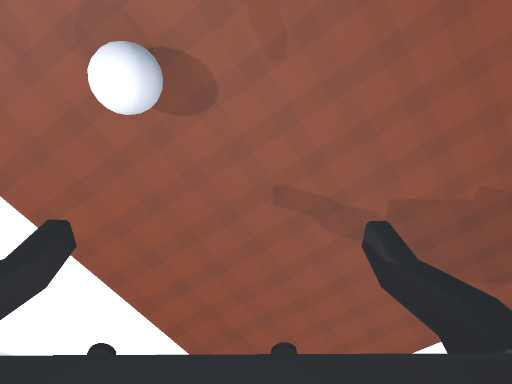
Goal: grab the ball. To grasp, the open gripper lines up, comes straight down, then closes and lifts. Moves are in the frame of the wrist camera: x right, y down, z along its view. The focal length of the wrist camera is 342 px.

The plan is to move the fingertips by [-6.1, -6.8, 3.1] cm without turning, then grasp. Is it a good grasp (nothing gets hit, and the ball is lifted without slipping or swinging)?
Yes

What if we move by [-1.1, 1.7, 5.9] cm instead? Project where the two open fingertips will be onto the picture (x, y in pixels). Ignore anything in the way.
[112, 252] and [309, 253]
